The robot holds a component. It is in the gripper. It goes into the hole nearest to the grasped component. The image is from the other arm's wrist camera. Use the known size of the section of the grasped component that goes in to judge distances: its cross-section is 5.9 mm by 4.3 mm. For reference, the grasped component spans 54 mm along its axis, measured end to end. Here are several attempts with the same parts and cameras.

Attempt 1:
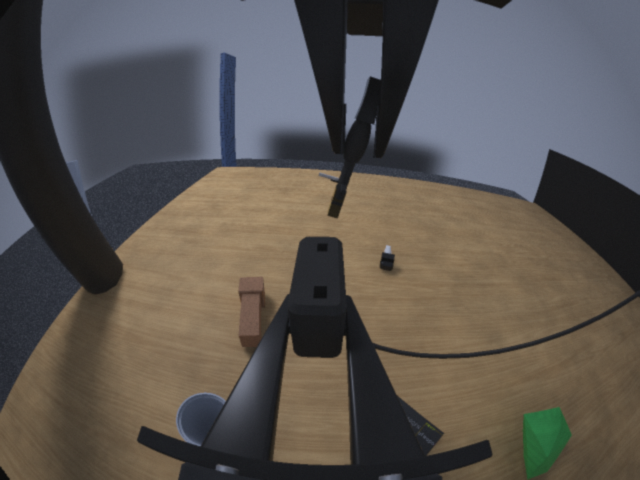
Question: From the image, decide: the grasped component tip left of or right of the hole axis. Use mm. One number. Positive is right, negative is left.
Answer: 4
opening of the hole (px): (322, 247)
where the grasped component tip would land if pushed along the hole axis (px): (331, 247)
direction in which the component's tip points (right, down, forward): [-0.28, 0.82, 0.49]

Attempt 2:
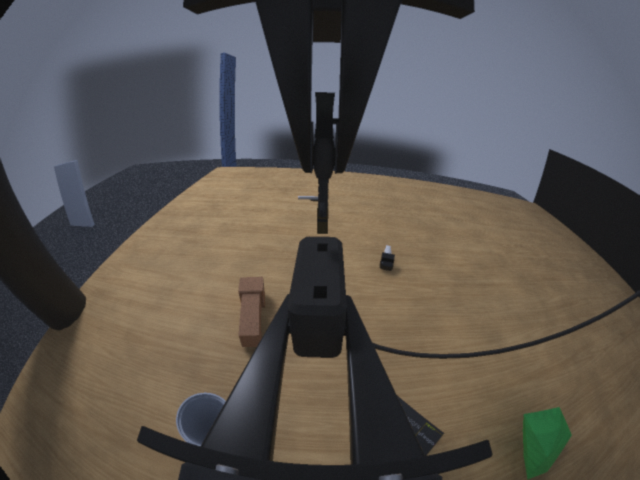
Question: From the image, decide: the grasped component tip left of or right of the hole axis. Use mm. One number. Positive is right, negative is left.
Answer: 0
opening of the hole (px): (322, 247)
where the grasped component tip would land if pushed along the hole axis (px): (322, 247)
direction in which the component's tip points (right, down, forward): [-0.02, 0.85, 0.53]

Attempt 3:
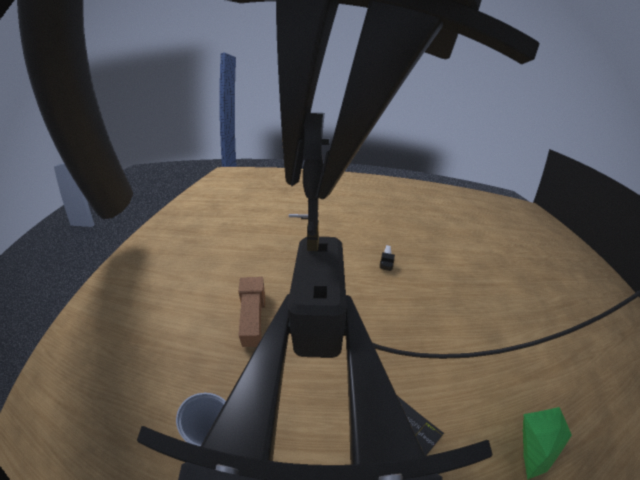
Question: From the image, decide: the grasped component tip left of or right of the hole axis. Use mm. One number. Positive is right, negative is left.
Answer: -4
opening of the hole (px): (322, 247)
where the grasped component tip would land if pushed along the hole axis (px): (313, 249)
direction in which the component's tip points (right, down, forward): [-0.03, 0.85, 0.52]
